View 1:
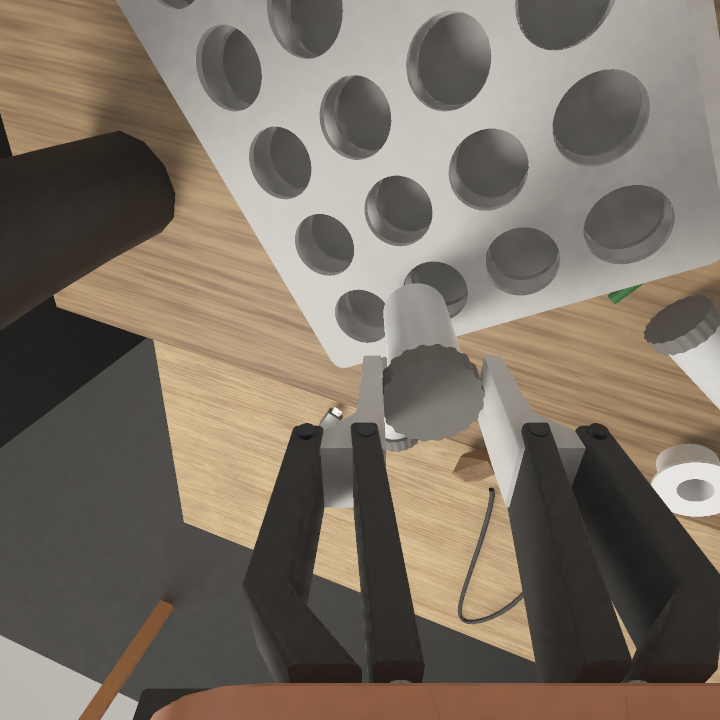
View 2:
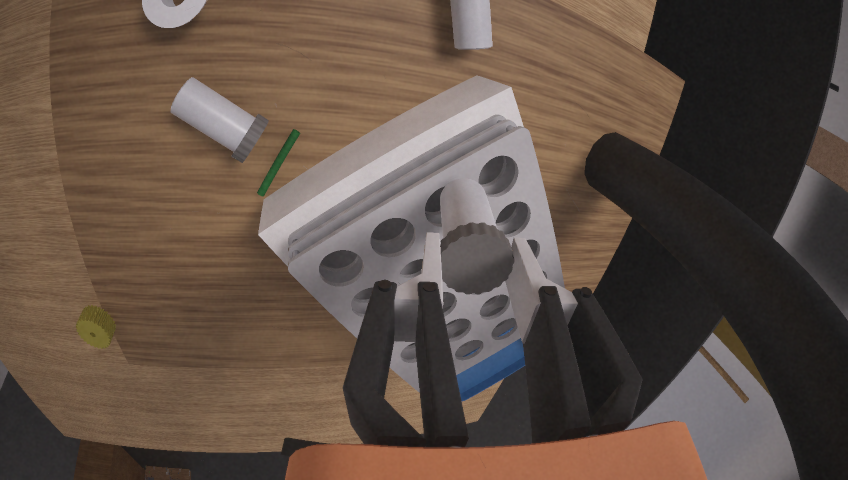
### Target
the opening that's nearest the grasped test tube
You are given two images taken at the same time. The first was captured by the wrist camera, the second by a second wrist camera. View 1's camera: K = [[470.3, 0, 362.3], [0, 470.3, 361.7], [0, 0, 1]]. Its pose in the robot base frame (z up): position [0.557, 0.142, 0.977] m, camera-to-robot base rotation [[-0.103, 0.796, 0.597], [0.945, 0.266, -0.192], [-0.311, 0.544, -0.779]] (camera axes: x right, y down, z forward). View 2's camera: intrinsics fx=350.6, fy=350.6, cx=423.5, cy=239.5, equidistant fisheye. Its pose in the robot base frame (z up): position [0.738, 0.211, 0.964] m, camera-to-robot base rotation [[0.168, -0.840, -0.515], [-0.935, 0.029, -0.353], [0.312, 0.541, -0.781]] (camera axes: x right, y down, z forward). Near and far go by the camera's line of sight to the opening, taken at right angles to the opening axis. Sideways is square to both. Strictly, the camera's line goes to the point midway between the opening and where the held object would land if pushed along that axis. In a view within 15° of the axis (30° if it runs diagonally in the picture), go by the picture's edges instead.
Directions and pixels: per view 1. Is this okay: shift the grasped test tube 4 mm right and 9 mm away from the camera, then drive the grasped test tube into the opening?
Not yet. That move goes the wrong way. Tilt the grasped test tube's back end 17.0 deg left and 6.6 deg away from the camera, pivoting on its tip. Shift the grasped test tube 4 mm right and 9 mm toward the camera. Then slide it straight in.
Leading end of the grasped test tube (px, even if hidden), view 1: [414, 311]
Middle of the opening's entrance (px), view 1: [434, 292]
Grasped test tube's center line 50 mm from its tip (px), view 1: [427, 379]
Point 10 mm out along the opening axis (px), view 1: [430, 302]
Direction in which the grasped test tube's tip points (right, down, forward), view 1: [0.00, -0.56, 0.83]
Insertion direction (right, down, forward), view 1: [0.31, -0.54, 0.78]
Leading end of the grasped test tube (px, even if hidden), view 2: [463, 198]
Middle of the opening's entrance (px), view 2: [447, 206]
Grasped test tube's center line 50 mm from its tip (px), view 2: [473, 249]
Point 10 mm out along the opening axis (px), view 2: [453, 215]
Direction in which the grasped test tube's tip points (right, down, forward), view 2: [0.00, -0.56, 0.83]
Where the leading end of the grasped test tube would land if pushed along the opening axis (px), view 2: [459, 194]
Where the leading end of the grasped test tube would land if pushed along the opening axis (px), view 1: [417, 305]
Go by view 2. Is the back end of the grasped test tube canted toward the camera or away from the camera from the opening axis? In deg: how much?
Toward, 11.5 deg
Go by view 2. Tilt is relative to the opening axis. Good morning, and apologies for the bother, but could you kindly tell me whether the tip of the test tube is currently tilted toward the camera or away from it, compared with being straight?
Away
